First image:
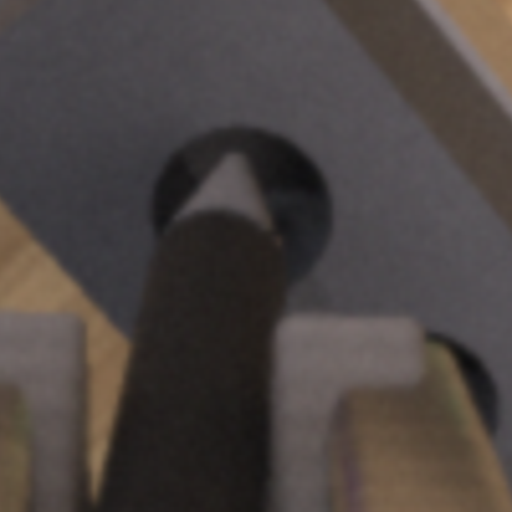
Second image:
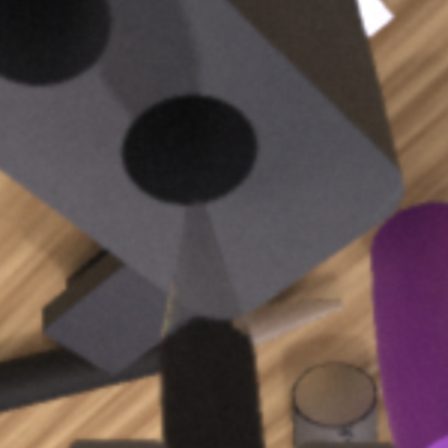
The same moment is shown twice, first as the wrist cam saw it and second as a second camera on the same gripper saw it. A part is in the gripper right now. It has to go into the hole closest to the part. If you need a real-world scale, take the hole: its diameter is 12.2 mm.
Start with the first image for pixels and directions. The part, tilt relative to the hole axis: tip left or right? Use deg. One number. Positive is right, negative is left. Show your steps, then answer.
Tip at [236, 163]
30 mm back along its center line: [204, 359]
If it were straight, that would be at [193, 351]
The difference has a component of 13.4 px right
At about 18.91 px/mm, that's 13.4 / 18.91 = 0.7 mm
Its tail end leans asin(0.7 / 30) = 1° that way, so its tip points left
=> -1
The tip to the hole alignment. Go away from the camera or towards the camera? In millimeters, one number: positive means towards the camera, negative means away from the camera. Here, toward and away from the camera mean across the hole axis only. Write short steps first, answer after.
The first image: tip at [236, 163], hole at [241, 214]
The second image: tip at [196, 206], hole at [189, 152]
Let g be the gap along the axis, d the offset away from the first image's camera, and s the offset to the right in the first image
s ≈ -1.1 mm
In the first image it looks -3.1 mm out along the axis: 0.36 g + 0.93 d + 0.01 s = -3.1
In the second image it looks 4.7 mm out along the axis: 0.63 g - 0.76 d - 0.19 s = 4.7
Solving: g = 2.1 mm, d = -4.1 mm
=> -4.1
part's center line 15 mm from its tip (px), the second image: [204, 325]
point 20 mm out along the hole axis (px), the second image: [206, 314]
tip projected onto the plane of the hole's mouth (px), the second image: [194, 189]
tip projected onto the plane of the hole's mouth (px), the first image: [238, 152]
